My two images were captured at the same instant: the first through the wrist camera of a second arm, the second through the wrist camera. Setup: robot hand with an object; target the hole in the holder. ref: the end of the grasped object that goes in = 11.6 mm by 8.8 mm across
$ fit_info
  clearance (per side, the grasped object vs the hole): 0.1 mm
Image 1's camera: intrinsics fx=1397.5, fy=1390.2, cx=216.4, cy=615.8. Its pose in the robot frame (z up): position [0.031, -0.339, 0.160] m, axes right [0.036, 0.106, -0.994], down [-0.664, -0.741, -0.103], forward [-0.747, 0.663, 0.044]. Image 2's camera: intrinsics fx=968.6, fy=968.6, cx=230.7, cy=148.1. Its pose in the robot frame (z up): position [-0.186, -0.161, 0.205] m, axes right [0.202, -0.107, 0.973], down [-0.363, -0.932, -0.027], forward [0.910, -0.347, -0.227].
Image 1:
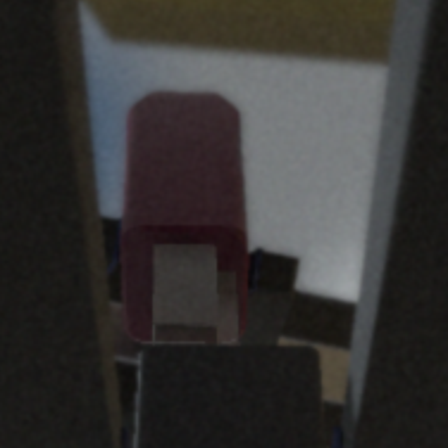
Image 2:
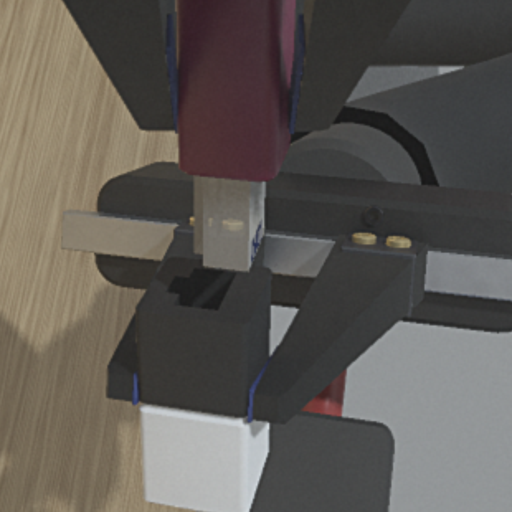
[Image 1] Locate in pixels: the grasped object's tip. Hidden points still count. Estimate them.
(185, 372)
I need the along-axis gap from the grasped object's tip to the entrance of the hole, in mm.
7 mm
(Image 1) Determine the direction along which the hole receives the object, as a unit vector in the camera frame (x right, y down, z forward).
[0.00, 0.76, -0.65]
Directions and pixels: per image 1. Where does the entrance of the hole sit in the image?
(229, 416)
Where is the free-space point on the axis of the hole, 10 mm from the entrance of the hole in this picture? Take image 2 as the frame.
(205, 228)
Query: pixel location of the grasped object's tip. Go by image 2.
(234, 250)
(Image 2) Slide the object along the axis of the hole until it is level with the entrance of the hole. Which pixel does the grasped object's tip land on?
(234, 291)
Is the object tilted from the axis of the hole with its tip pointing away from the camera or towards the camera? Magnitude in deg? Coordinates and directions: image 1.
Towards, 2°
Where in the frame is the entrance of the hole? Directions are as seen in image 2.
(205, 288)
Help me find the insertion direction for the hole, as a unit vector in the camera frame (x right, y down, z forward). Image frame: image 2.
[0.00, 0.93, 0.36]
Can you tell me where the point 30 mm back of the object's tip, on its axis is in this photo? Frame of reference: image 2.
(237, 58)
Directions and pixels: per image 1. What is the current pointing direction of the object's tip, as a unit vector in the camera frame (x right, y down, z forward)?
[0.02, 0.73, -0.68]
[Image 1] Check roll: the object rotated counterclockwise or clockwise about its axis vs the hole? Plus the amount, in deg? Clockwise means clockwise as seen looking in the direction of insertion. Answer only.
Counterclockwise, 1°
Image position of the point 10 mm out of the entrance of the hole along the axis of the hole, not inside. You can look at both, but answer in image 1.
(228, 353)
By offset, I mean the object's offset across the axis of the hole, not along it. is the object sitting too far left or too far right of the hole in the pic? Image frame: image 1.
too far left
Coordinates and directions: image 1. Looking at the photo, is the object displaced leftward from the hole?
Yes
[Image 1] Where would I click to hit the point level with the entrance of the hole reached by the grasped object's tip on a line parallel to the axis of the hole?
(184, 416)
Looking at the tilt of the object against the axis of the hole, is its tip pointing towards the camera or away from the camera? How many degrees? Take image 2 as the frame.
Away, 2°
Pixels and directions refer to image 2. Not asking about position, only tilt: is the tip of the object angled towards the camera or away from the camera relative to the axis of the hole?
Away
